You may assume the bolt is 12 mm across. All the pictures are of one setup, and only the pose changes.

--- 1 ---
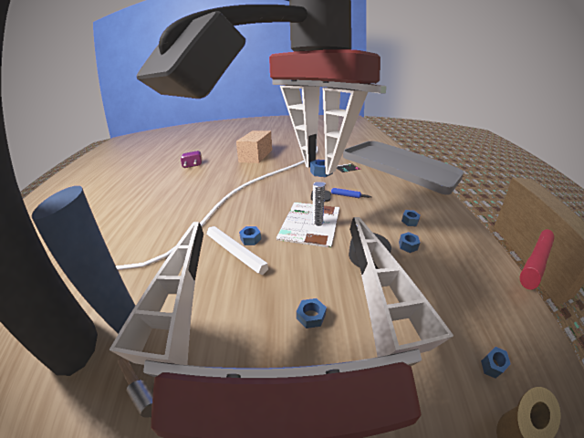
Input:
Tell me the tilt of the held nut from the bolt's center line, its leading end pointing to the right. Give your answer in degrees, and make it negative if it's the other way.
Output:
0
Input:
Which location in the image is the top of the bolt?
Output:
(319, 184)

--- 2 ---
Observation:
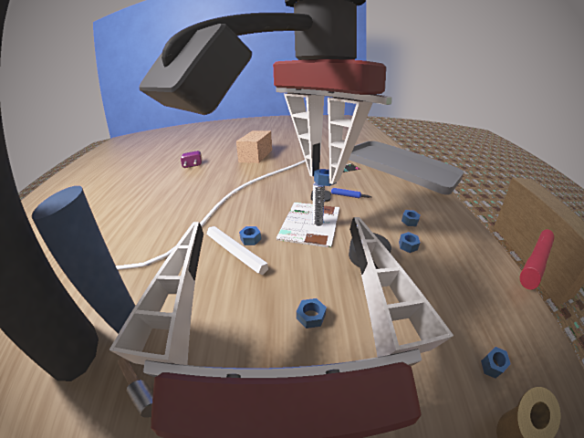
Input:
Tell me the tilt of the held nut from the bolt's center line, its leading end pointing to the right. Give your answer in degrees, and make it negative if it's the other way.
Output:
-2
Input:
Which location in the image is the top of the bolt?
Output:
(319, 184)

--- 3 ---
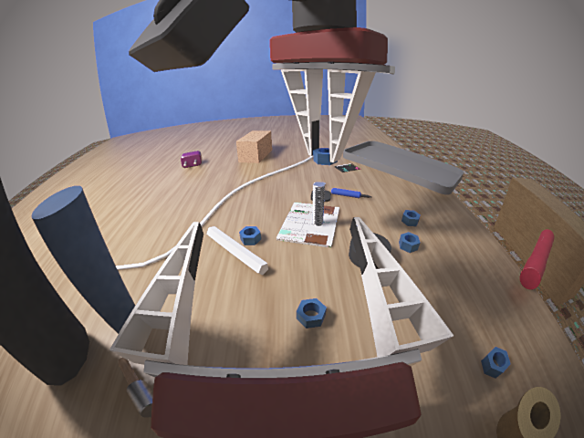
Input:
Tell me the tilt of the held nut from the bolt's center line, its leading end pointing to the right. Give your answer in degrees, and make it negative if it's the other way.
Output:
1
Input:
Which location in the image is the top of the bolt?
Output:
(319, 184)

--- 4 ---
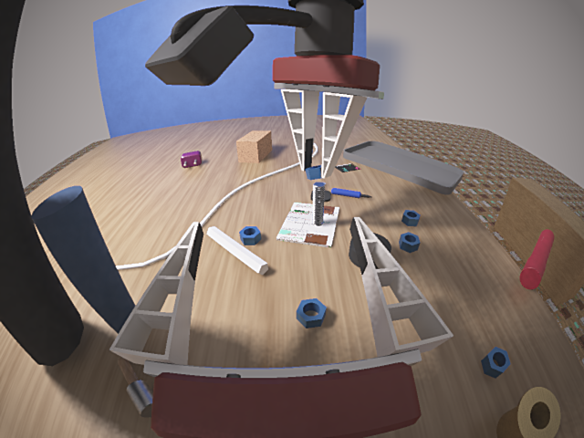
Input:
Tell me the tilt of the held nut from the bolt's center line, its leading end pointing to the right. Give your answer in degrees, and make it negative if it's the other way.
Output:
13
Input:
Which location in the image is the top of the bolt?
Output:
(319, 184)

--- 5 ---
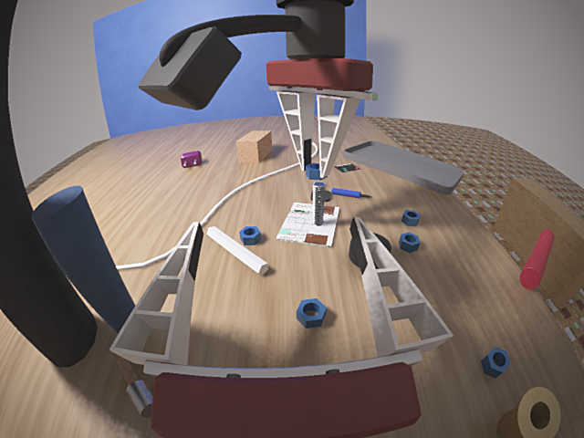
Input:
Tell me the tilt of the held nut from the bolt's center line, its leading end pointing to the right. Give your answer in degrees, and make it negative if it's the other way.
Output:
0
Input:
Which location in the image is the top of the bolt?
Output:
(319, 184)

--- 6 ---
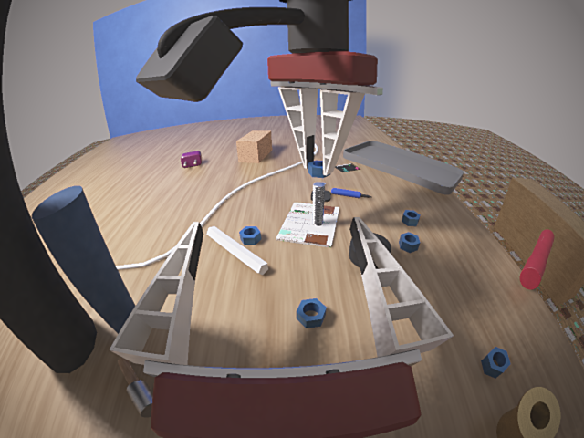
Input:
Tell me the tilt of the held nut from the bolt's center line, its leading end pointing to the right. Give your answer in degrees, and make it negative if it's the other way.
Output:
0
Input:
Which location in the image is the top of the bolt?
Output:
(319, 184)

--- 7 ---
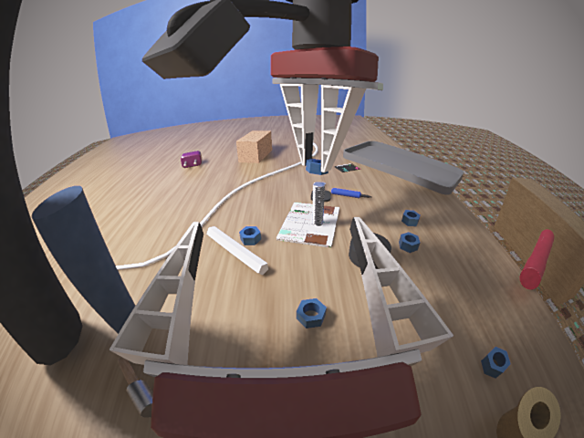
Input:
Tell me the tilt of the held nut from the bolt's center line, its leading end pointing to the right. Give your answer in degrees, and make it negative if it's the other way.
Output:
-6
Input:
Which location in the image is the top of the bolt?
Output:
(319, 184)
